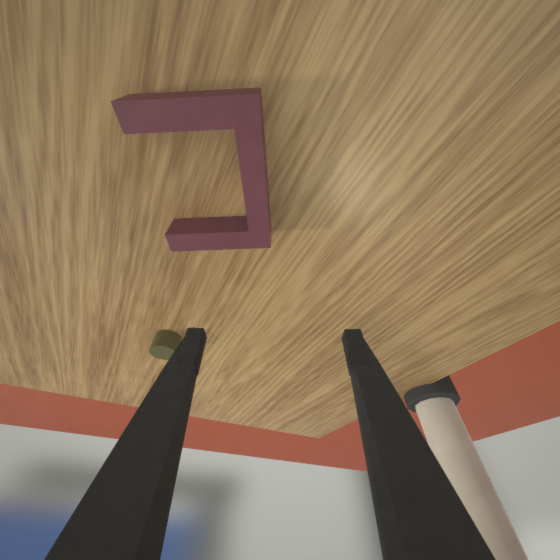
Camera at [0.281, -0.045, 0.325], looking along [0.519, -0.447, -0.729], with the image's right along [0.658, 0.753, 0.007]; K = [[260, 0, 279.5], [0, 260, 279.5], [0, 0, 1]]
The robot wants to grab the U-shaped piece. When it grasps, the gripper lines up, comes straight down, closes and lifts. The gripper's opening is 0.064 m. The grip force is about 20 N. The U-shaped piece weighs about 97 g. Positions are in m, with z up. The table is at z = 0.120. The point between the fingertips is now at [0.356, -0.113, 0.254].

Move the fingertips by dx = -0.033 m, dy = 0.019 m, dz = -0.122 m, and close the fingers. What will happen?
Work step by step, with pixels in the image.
Open fingertips: [219, 158] and [310, 160]
Their height above the table: 0.012 m
Way in: clear.
The fingers overlap it by 0.014 m from their tips.
Width at the pads: 0.016 m
Once gripped, the pads press on it head-on.
Weight: about 97 g
Center of mass: [223, 180], 0.027 m horizontally from the middle of where it's gripped
The pads can hold that.
Answer: It's held firmly, and lifts cleanly.

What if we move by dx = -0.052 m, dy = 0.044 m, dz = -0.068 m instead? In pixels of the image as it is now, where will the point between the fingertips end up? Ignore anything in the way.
[271, 132]

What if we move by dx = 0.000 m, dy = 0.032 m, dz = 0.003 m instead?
[333, 308]

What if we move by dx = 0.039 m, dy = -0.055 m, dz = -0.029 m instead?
[254, 353]

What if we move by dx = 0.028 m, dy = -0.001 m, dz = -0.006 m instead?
[307, 347]

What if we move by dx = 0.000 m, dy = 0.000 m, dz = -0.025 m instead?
[274, 294]

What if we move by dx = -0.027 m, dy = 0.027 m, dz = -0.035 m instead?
[279, 223]

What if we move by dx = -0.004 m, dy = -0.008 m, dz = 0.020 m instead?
[253, 376]

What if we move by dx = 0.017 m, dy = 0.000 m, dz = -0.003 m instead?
[296, 341]
